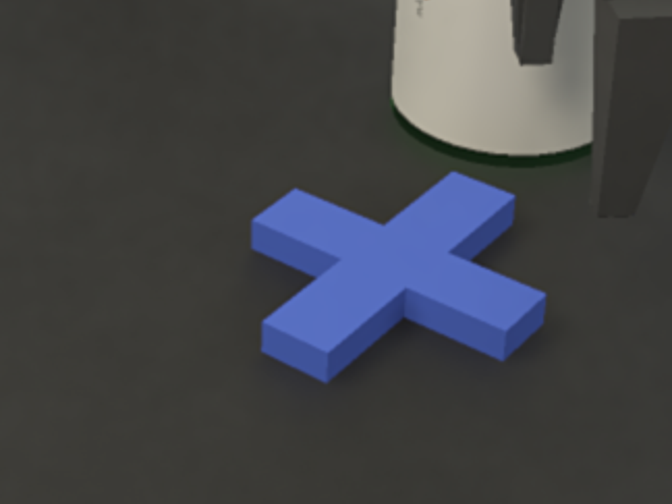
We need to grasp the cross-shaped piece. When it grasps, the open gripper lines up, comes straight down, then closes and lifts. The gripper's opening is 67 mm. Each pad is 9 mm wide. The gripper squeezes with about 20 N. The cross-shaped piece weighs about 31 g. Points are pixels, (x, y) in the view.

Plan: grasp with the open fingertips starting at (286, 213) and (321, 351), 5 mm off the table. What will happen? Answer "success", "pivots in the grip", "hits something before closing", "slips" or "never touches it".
hits something before closing
